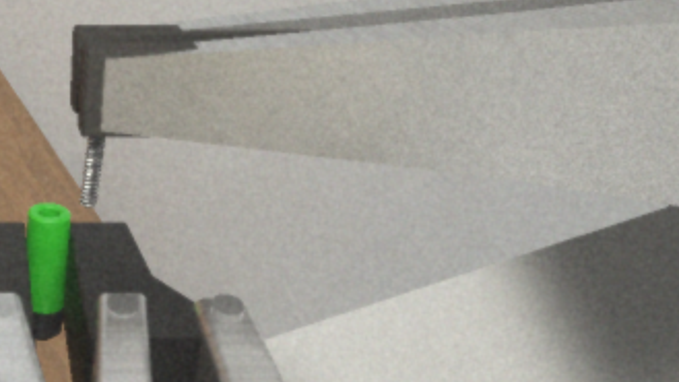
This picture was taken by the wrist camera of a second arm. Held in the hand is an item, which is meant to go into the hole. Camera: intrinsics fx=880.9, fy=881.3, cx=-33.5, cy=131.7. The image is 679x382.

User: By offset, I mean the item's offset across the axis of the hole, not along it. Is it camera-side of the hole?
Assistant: Yes.
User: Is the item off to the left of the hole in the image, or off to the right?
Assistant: It's off to the right.
